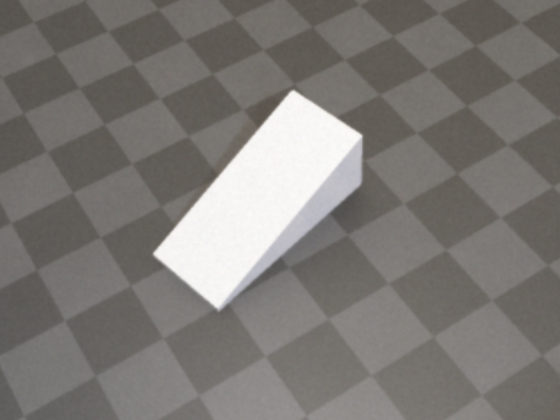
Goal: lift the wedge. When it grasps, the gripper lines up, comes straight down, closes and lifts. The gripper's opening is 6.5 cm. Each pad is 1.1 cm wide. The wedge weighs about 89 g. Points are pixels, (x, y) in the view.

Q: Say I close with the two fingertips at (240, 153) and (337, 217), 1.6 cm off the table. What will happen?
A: It's held firmly, and lifts cleanly.
